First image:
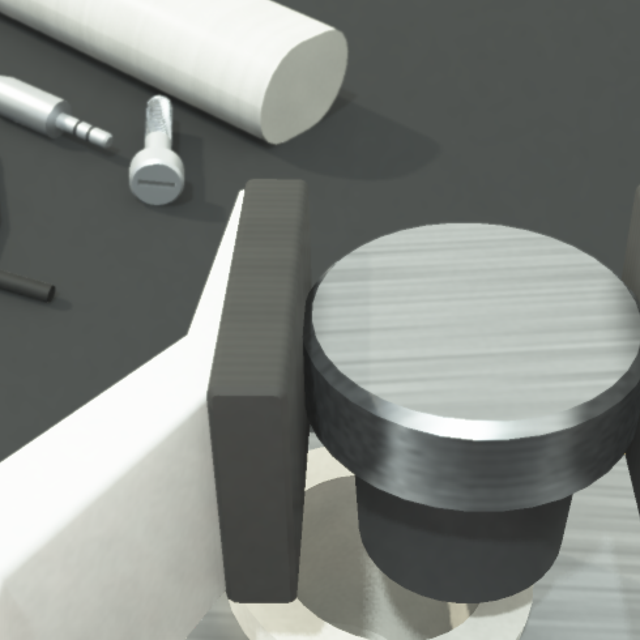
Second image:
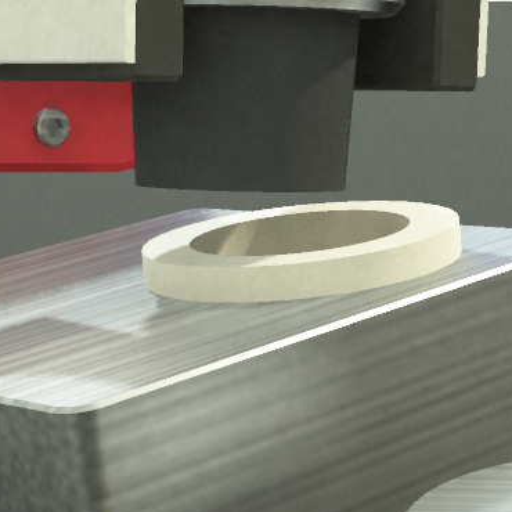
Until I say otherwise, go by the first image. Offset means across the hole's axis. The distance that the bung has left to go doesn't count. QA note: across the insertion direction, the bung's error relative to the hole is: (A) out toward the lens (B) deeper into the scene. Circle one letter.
B
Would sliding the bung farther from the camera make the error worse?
Yes
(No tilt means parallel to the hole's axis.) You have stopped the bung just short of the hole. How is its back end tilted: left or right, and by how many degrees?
Left, 10°
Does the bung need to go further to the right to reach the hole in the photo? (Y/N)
N
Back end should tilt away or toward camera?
away
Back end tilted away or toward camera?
toward
